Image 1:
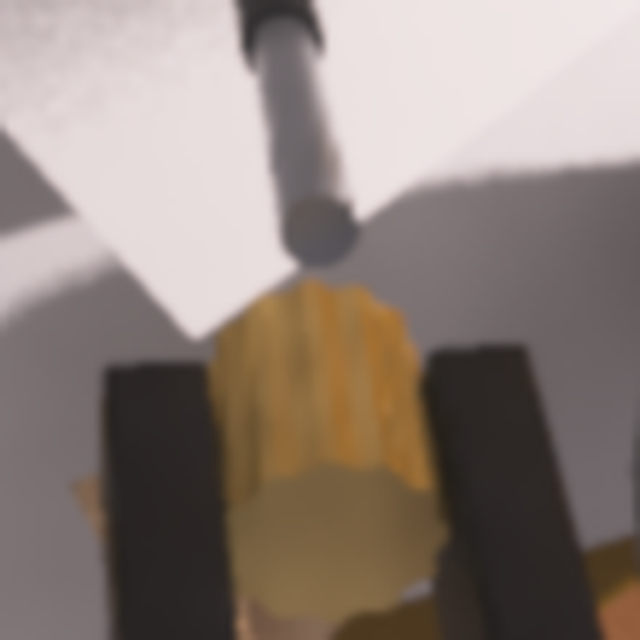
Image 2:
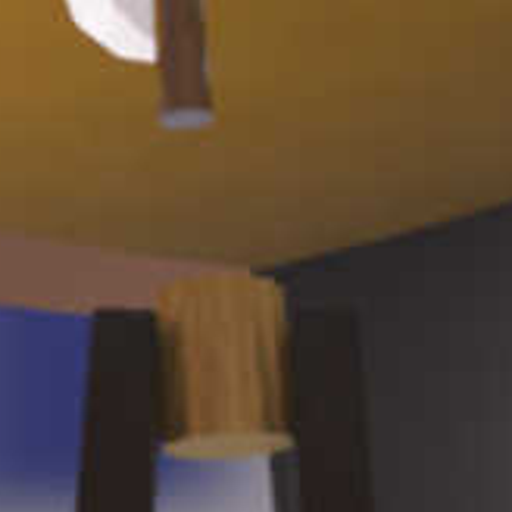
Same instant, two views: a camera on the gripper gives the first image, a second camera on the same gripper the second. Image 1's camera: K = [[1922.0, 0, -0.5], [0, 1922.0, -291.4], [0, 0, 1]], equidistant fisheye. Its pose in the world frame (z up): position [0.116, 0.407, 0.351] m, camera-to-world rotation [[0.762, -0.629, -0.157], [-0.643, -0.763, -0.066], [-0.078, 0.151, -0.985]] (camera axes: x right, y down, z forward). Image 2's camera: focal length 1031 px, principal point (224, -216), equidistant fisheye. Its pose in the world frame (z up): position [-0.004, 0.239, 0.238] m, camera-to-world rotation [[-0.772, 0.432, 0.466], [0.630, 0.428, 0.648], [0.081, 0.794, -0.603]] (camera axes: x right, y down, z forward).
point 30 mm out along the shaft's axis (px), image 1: (349, 393)
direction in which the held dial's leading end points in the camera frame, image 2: [-0.07, -0.66, 0.75]
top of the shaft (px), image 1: (318, 231)
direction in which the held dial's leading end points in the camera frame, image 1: [0.06, -0.35, 0.94]
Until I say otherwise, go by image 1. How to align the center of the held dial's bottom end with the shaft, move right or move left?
right
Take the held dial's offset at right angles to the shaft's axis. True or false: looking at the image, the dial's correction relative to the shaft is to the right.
True
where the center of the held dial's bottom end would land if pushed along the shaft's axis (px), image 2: (203, 117)
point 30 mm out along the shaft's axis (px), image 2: (202, 337)
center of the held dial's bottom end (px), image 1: (311, 361)
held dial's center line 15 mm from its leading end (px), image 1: (326, 492)
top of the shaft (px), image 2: (185, 119)
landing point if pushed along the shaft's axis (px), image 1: (291, 233)
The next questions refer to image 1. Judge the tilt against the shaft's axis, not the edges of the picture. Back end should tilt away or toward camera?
toward
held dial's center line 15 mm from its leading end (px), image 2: (226, 405)
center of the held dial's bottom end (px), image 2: (218, 295)
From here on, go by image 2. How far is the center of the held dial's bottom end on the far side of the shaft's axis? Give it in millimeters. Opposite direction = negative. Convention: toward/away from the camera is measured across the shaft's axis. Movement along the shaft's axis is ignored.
-0.1
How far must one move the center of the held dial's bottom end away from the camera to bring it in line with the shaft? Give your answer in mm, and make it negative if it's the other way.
0.1
